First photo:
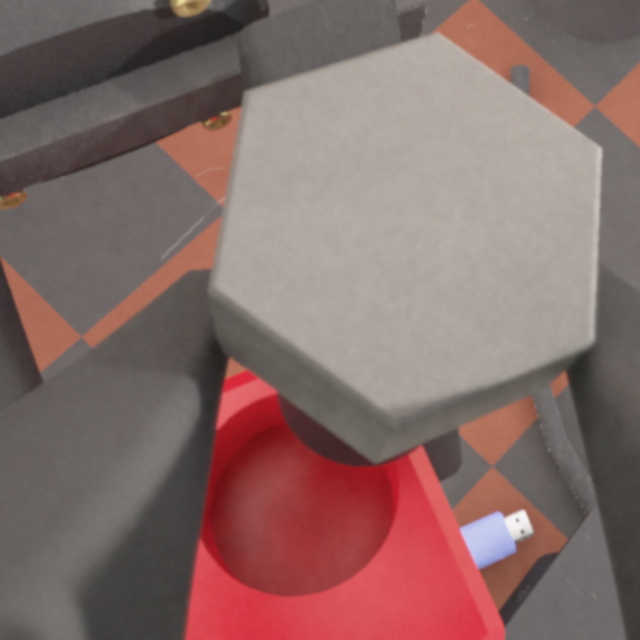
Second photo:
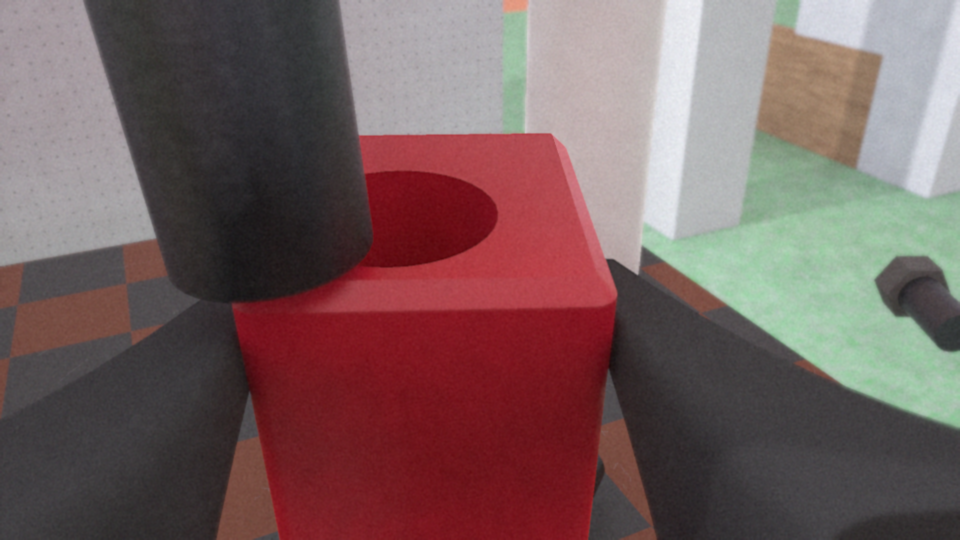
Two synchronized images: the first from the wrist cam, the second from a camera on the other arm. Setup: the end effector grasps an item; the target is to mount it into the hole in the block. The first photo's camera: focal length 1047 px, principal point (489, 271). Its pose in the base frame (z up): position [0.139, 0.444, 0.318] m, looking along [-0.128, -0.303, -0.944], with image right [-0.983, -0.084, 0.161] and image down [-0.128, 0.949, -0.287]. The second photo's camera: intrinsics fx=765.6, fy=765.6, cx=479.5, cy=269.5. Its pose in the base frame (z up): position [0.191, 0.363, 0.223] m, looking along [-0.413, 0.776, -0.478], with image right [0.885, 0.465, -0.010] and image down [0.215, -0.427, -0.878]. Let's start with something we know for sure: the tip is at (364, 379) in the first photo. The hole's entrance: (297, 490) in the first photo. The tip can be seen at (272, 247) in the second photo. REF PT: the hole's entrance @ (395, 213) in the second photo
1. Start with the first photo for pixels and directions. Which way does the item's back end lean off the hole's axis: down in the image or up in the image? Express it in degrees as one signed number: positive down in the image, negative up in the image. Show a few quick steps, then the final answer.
Tip at (364, 379)
50 mm back along its center line: (410, 235)
If it were straight, that would be at (372, 236)
The difference has a component of 2.8 px up in the image
At about 11.25 px/mm, that's 2.8 / 11.25 = 0.2 mm
Its back end leans asin(0.2 / 50) = 0° that way
Answer: 0
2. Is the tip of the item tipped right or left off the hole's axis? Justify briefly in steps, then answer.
Tip at (364, 379)
50 mm back along its center line: (410, 235)
If it were straight, that would be at (372, 236)
The difference has a component of 38.3 px right
At about 12.17 px/mm, that's 38.3 / 12.17 = 3.1 mm
Its back end leans asin(3.1 / 50) = 4° that way, so its tip points left
Answer: left
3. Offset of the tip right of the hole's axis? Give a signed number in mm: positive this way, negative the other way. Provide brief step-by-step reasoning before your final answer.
Tip at (364, 379), hole at (297, 490)
Gap along the axis ≈ 0.8 mm
Pushed straight in, it lands at (364, 381)
Its miss has a component of 61.5 px right
Scale that way ≈ 8.08 px/mm
Offset = 61.5 / 8.08 = 7.6 mm
Answer: +7.6
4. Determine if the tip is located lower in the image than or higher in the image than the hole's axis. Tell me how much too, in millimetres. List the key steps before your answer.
Tip at (364, 379), hole at (297, 490)
Gap along the axis ≈ 0.8 mm
Pushed straight in, it lands at (364, 381)
Its miss has a component of 110.5 px up in the image
Scale that way ≈ 7.95 px/mm
Offset = 110.5 / 7.95 = 13.9 mm
Answer: higher, 13.9 mm
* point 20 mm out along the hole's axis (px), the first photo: (288, 463)
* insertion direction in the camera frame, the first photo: [-0.13, 0.33, 0.93]
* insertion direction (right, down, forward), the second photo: [0.00, 0.85, 0.53]
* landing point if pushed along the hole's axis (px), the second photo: (273, 254)
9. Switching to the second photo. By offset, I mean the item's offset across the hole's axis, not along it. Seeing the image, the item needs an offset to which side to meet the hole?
The right
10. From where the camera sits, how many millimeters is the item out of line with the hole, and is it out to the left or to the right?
14.2 mm, to the left
